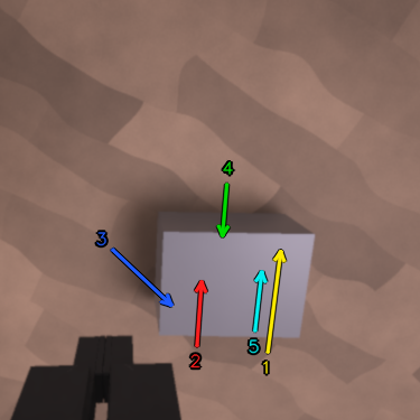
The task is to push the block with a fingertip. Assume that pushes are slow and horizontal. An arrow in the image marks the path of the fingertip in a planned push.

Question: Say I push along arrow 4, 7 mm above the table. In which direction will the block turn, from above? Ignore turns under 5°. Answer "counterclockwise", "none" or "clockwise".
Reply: none
